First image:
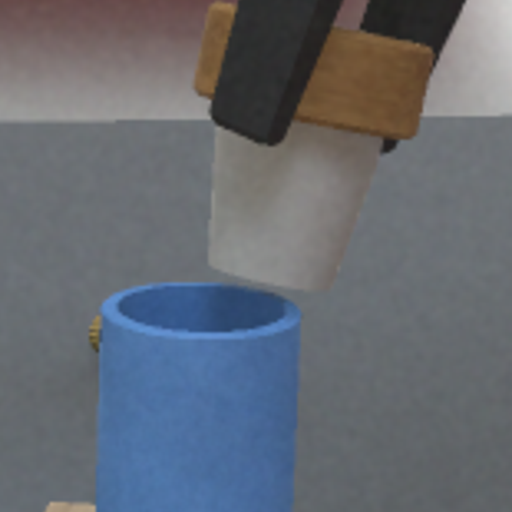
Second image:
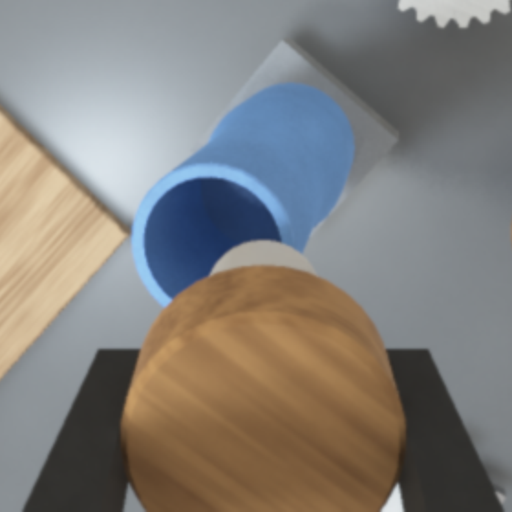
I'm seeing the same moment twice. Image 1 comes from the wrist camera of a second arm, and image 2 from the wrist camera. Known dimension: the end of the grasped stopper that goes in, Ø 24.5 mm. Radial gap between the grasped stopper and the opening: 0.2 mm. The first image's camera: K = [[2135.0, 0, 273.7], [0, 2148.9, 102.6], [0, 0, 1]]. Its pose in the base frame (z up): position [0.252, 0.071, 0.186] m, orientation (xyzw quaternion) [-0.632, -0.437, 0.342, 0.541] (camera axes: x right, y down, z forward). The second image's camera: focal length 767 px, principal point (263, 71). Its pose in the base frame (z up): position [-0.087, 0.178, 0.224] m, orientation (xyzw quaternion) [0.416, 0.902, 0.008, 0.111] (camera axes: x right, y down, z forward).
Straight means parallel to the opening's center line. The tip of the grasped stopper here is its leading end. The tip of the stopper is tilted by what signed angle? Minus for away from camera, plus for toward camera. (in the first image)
+8°
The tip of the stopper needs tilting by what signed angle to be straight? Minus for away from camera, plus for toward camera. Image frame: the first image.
-8°
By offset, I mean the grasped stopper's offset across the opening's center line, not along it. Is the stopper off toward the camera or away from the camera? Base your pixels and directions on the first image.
away from the camera
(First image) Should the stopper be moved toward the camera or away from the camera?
toward the camera
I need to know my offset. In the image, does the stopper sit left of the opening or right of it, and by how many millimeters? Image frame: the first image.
Right of it, 10 mm
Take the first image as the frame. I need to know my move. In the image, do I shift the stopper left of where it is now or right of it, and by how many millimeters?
Left of it, 10 mm
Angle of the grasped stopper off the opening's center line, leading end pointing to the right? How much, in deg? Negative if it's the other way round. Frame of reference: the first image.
-10
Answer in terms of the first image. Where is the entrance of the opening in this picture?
(201, 307)
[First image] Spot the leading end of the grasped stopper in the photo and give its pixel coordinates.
(269, 275)
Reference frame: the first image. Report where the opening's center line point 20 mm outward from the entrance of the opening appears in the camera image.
(206, 174)
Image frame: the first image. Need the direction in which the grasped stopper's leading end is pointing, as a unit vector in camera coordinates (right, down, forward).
[-0.21, 0.98, 0.05]
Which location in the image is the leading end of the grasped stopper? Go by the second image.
(263, 293)
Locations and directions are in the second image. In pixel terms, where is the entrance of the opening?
(211, 247)
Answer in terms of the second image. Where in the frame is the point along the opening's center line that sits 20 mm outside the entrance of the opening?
(176, 291)
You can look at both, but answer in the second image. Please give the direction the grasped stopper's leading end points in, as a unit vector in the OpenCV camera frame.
[0.00, -0.20, 0.98]
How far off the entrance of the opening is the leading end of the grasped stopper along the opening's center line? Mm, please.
4 mm
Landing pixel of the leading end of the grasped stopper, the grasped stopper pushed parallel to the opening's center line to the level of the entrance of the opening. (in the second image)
(267, 285)
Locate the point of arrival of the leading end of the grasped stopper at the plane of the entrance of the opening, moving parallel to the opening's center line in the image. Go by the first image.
(268, 299)
